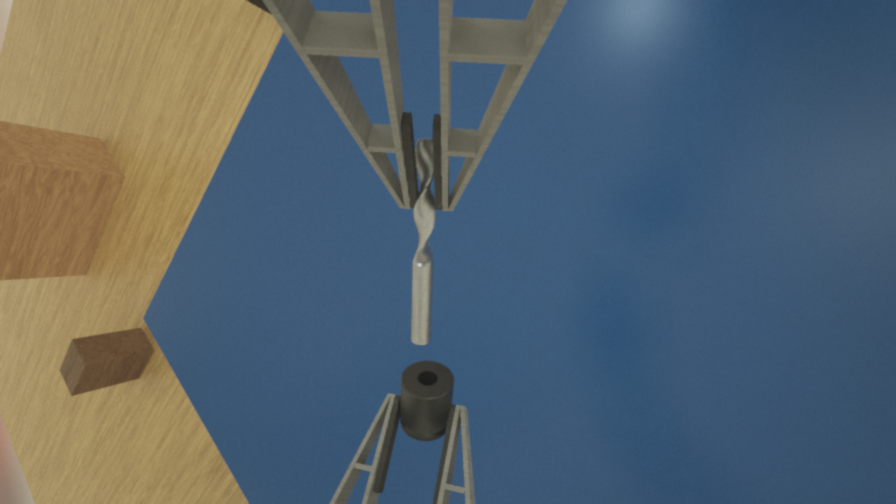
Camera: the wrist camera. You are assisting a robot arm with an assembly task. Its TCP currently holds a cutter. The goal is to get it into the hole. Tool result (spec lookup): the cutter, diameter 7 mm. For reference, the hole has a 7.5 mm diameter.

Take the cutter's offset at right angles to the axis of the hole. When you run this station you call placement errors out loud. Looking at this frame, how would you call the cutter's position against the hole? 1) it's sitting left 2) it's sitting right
1
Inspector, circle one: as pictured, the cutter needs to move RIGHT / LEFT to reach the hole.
Right
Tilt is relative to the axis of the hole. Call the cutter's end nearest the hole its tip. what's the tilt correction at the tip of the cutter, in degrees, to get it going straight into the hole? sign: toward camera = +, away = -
-4°
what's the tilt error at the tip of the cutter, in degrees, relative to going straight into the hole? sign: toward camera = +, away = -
+4°
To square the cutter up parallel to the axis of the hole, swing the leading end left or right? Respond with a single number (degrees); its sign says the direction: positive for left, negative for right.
0
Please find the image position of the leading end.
(420, 340)
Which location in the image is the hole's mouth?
(427, 378)
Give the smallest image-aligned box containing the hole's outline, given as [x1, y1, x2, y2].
[417, 371, 437, 385]
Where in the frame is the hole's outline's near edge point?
(427, 385)
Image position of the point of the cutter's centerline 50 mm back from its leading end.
(425, 203)
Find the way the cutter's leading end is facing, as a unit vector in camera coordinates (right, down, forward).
[-0.05, 0.91, 0.40]
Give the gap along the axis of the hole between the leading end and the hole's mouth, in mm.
17.2 mm
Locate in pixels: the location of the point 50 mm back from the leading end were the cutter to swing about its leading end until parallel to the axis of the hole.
(425, 207)
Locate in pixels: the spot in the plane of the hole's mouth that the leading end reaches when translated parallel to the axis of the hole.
(419, 377)
